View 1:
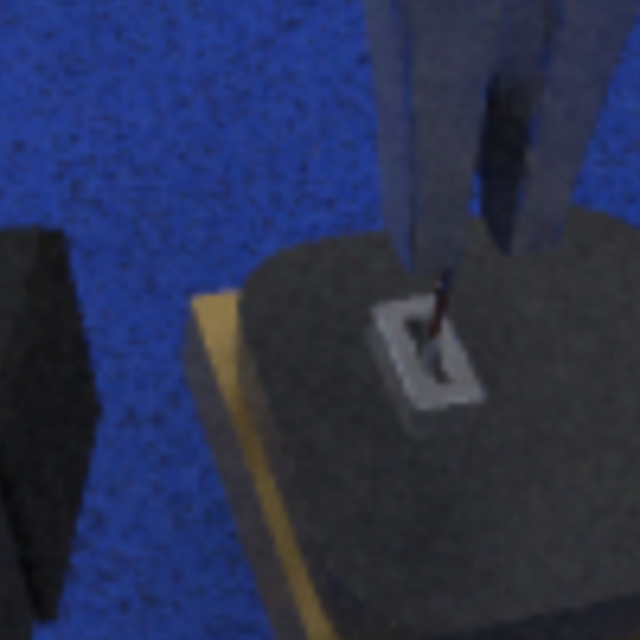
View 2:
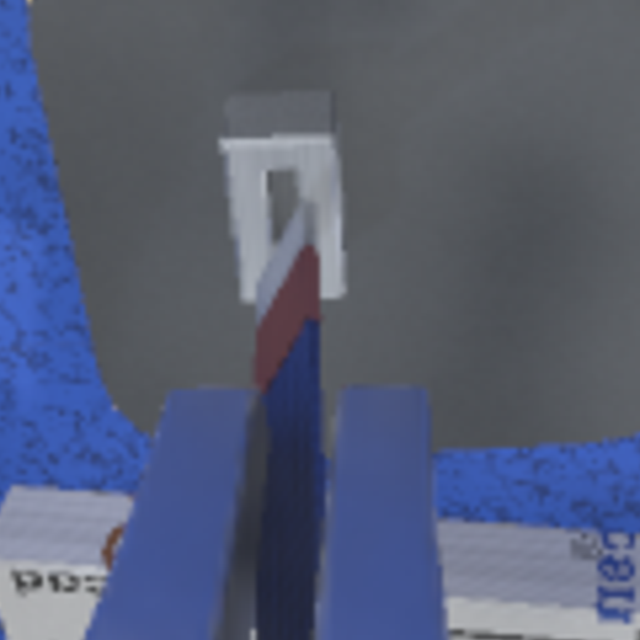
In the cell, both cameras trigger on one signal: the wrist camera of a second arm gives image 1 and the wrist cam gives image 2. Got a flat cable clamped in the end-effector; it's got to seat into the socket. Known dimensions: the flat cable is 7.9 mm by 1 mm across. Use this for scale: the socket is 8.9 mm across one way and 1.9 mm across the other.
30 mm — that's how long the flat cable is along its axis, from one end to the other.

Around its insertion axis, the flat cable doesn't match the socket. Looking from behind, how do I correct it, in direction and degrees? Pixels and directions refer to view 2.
Counter-clockwise by 26°
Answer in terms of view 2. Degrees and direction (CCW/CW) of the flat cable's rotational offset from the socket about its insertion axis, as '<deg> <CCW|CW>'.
26 CW
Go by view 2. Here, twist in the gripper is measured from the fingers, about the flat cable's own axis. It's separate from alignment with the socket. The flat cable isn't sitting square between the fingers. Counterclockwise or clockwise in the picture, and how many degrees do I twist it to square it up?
Counterclockwise, 26°
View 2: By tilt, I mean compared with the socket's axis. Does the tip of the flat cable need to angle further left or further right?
Further right
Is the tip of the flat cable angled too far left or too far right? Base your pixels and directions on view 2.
Too far left
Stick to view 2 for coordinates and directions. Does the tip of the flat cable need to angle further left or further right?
Further right
